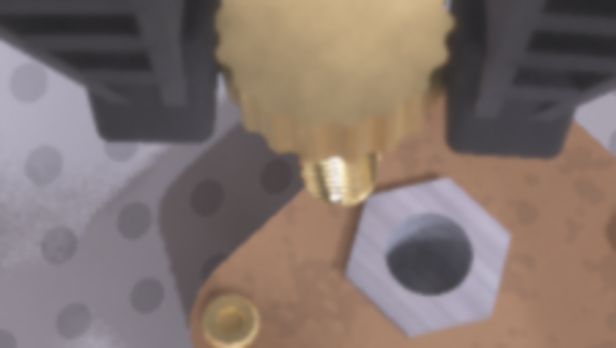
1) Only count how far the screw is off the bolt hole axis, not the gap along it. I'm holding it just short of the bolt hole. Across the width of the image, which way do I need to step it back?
To the right.
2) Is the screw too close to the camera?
No.
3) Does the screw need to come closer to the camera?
Yes.
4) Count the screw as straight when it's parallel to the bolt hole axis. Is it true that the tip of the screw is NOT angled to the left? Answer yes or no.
yes
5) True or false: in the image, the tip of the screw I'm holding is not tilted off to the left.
True
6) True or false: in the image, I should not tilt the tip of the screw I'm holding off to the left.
False
